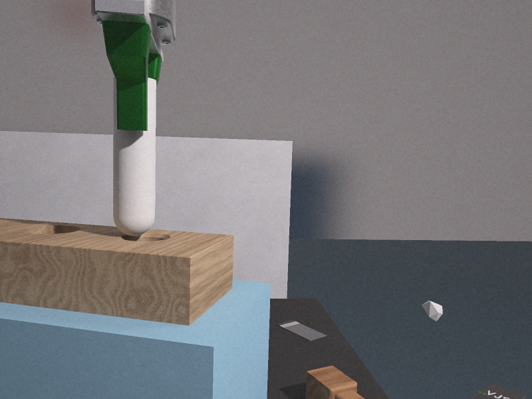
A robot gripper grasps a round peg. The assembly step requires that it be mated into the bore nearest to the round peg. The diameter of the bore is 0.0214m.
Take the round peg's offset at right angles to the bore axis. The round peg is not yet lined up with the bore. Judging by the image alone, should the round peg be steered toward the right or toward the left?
Toward the right
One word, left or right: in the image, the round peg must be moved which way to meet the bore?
right
